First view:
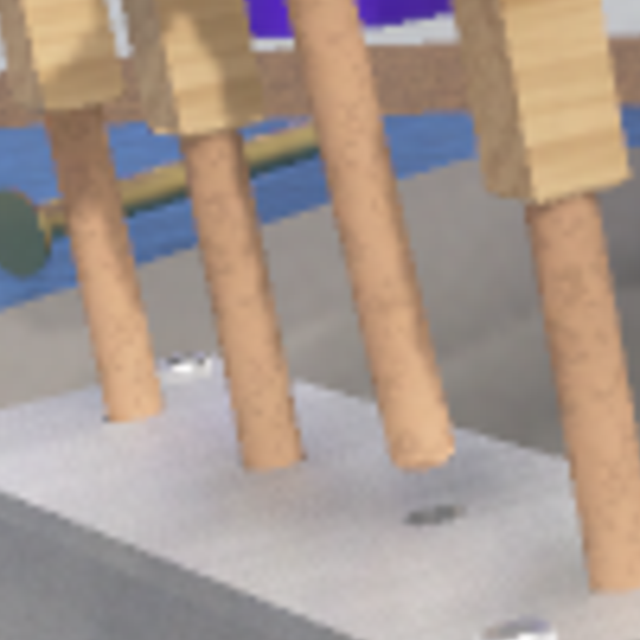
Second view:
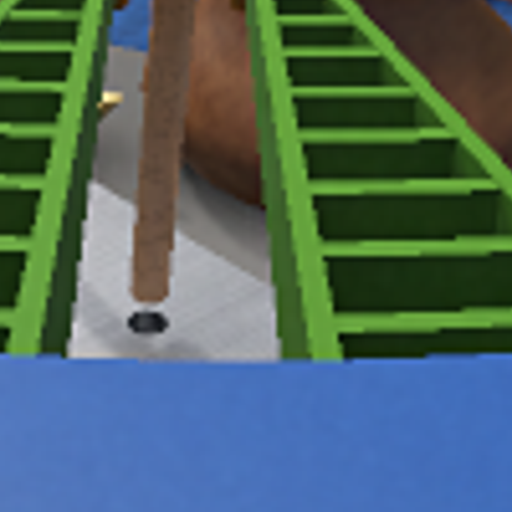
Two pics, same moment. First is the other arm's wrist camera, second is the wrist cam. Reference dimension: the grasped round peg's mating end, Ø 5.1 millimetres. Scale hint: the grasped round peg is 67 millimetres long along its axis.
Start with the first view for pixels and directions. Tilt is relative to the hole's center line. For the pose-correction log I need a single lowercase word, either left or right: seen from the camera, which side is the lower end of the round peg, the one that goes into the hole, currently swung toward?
right

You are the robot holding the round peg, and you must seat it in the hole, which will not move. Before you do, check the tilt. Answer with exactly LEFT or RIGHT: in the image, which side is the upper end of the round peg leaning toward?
LEFT
